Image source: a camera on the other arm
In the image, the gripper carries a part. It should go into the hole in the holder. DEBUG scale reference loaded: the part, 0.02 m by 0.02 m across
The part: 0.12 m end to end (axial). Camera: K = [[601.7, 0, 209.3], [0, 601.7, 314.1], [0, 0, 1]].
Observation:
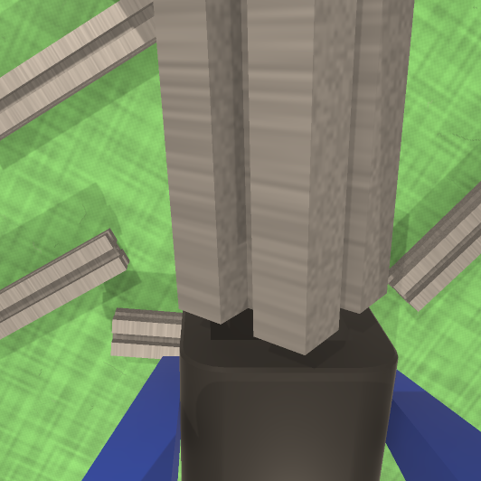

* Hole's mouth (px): (274, 311)
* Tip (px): (283, 301)
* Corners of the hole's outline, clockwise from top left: (209, 287), (327, 287), (353, 340), (210, 340)
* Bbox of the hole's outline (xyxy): [209, 287, 353, 340]
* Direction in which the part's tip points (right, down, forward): [0.05, 0.89, 0.46]
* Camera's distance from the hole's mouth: 9.5 cm
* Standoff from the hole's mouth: 6.7 mm
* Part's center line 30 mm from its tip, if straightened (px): (298, 59)
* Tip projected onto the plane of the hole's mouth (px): (280, 345)
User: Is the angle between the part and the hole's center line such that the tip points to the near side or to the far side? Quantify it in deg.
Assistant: Far side, 4.0°
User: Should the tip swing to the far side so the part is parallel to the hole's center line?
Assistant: No
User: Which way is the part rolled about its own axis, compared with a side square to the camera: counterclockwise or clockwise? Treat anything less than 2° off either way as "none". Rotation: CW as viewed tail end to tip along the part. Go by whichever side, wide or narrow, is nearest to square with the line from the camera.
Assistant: Clockwise
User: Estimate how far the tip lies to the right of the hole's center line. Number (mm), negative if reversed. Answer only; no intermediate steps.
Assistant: 1.2
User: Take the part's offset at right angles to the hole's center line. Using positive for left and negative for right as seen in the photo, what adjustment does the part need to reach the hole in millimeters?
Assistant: +1.2 mm
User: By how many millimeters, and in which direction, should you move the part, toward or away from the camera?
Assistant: 11.8 mm away from the camera
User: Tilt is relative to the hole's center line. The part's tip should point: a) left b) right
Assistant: a
